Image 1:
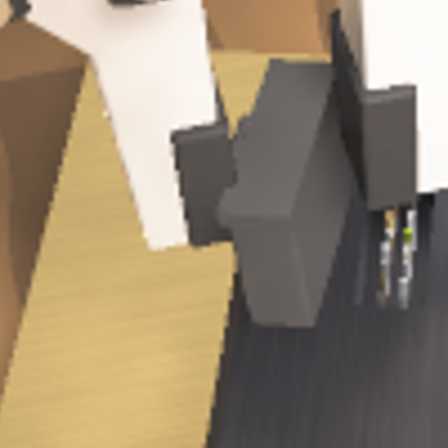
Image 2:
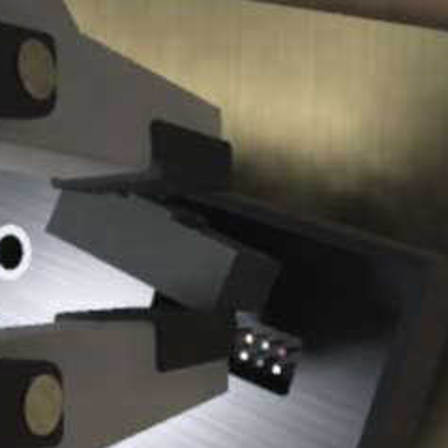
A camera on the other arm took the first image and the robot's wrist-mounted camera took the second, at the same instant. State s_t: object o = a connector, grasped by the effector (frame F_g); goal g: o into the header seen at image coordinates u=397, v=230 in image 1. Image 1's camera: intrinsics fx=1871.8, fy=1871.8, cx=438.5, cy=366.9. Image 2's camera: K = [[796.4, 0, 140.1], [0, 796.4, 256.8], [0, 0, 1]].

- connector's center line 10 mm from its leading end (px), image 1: (291, 191)
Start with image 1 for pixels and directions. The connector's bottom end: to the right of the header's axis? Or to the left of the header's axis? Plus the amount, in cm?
left, 1.1 cm
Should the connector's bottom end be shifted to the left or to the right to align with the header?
right
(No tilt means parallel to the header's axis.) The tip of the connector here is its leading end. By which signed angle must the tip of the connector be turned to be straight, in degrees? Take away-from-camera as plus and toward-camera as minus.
+3°
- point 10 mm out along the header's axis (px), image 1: (394, 172)
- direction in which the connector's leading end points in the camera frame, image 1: [0.09, 0.64, 0.76]
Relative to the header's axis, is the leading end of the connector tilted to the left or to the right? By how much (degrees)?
right, 4°
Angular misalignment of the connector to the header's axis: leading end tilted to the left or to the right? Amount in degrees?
right, 4°
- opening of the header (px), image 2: (218, 338)
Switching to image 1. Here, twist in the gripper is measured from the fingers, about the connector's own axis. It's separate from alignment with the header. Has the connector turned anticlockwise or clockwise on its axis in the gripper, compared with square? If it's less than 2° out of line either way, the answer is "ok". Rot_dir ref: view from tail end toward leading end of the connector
clockwise
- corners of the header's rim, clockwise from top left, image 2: (156, 283), (305, 341), (286, 399), (141, 335)
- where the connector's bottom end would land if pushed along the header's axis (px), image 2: (204, 254)
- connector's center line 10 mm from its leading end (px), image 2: (167, 247)
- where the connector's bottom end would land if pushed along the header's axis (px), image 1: (305, 262)
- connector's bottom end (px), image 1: (304, 253)
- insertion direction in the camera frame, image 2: [0.53, 0.02, 0.85]
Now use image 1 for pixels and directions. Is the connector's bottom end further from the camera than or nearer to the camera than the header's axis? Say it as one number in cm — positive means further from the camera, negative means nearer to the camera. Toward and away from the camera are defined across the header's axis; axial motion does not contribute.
-0.4
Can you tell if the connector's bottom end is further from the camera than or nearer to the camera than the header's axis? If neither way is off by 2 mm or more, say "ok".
nearer
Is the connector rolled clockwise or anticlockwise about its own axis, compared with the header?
clockwise
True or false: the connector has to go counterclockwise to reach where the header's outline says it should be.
True.
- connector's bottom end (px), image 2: (199, 254)
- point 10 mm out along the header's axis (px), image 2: (183, 344)
